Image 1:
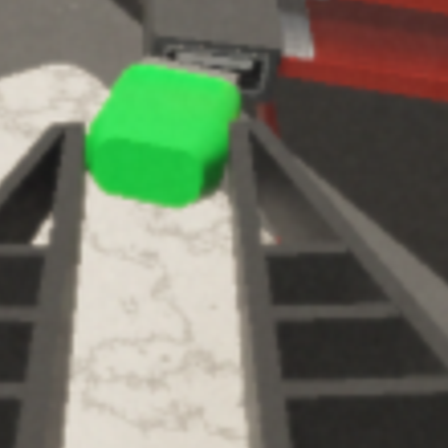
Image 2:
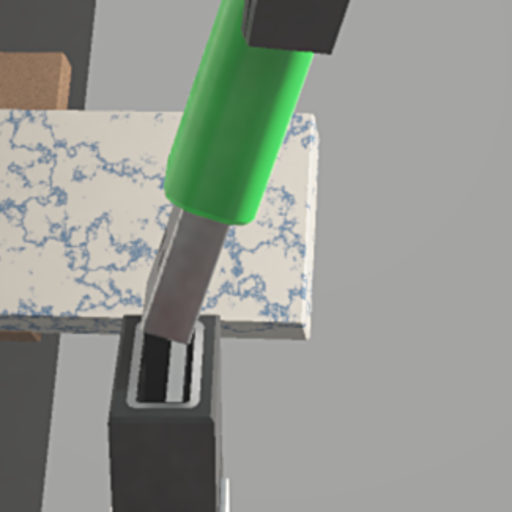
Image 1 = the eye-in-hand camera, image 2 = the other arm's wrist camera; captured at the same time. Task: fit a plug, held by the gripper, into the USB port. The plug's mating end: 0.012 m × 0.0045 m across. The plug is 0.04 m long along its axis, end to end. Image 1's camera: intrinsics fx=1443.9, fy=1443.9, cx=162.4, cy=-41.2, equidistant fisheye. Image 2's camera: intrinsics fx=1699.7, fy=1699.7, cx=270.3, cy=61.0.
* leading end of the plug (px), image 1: (188, 81)
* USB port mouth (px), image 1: (213, 70)
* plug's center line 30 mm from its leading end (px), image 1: (159, 146)
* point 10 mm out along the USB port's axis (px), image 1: (218, 115)
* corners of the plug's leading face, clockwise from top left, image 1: (145, 54), (239, 73), (232, 107), (139, 88)
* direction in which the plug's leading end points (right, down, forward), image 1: [0.12, -0.15, 0.98]
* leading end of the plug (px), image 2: (166, 314)
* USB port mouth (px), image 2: (166, 362)
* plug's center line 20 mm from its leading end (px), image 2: (236, 112)
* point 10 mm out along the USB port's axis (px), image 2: (163, 267)
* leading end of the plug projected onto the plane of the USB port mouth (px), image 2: (167, 341)
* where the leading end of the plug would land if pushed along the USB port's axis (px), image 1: (187, 68)
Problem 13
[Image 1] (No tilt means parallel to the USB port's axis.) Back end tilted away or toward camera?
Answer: toward
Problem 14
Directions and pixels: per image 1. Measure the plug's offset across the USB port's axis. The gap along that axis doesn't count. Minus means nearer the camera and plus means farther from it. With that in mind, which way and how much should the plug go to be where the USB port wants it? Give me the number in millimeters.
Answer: +0.6 mm
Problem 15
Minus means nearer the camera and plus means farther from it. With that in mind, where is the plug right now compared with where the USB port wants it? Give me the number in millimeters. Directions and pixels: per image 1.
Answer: -0.6 mm
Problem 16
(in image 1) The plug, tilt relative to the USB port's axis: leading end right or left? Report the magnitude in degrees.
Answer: right, 7°
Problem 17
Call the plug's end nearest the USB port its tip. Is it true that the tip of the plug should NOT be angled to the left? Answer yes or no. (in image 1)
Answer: no
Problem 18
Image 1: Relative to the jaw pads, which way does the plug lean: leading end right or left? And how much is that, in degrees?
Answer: right, 7°
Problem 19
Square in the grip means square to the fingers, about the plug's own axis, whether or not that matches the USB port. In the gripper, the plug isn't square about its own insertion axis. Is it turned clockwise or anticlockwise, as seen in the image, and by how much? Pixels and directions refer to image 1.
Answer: clockwise, 11°
